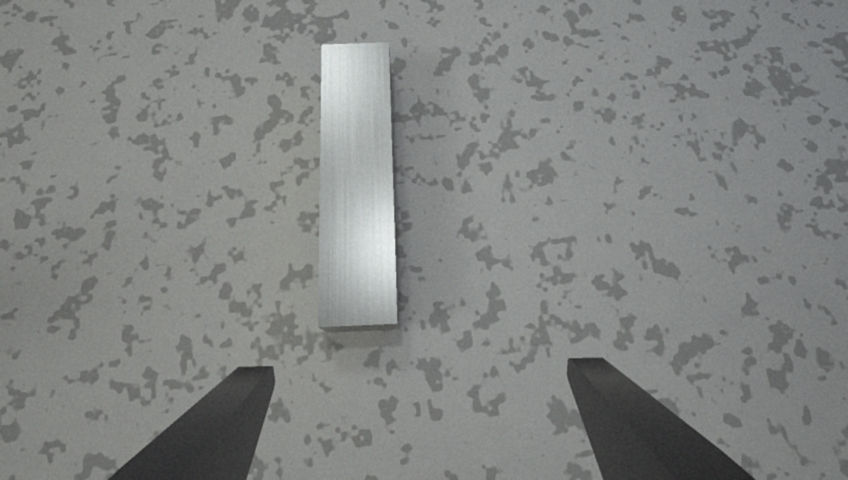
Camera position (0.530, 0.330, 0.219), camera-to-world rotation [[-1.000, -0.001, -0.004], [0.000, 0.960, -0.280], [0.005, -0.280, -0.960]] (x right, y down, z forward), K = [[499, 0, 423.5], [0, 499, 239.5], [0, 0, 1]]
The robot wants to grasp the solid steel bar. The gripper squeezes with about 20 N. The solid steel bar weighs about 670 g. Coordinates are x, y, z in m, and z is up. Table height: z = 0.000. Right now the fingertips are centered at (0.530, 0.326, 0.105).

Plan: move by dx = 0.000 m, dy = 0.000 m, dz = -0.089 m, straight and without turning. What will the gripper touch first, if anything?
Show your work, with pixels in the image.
Path of the gripper's tip: (421, 369) to (421, 376)
Height above the table: 0.105 m to 0.016 m
Nothing is in the way.
Answer: Nothing

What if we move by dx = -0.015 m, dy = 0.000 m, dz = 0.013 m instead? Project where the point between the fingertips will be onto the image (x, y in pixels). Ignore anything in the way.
(496, 367)

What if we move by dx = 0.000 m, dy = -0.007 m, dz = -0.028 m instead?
(421, 348)
